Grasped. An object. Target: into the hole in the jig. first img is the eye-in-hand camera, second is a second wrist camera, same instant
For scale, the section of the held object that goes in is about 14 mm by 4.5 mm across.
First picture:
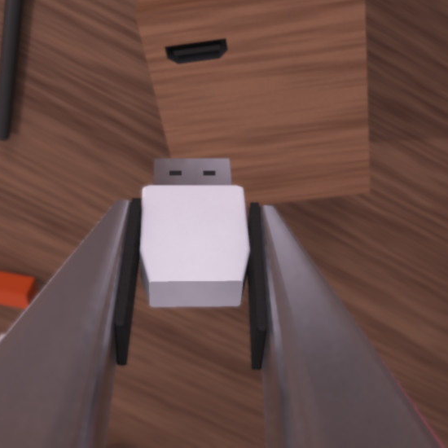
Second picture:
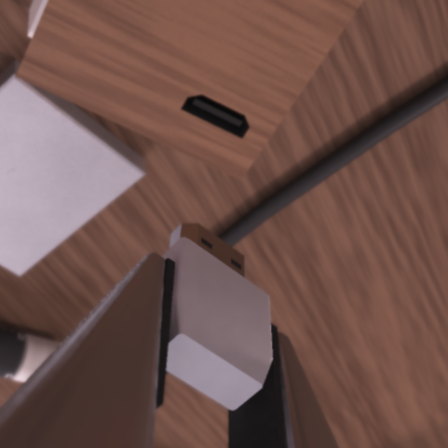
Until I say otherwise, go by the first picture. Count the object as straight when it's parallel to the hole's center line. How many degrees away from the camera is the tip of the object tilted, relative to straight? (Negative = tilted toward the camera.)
-3°

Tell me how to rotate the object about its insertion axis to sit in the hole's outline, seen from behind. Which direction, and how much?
Counterclockwise, 12 degrees

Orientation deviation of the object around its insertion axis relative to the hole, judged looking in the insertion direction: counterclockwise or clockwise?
clockwise

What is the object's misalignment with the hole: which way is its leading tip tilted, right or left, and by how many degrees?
Left, 3 degrees

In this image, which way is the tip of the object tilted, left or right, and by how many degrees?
Left, 3 degrees
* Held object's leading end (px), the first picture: [191, 166]
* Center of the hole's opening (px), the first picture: [197, 52]
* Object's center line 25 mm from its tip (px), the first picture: [194, 270]
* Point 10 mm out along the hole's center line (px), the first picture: [195, 74]
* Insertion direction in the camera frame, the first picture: [0.01, -0.62, 0.79]
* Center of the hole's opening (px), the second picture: [217, 114]
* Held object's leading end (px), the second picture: [213, 247]
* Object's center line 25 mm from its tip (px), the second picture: [208, 349]
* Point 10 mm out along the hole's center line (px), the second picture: [217, 139]
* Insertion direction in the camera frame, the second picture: [0.01, -0.62, 0.79]
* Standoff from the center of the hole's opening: 43.5 mm
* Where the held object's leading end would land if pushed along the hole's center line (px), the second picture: [216, 115]
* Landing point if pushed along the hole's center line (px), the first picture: [197, 50]

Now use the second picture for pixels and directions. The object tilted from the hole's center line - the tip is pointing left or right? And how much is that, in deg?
0 deg

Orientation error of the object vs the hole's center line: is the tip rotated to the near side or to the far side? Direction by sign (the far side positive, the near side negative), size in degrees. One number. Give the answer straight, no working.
4

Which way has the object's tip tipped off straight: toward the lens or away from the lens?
Away from the lens, by 4°.
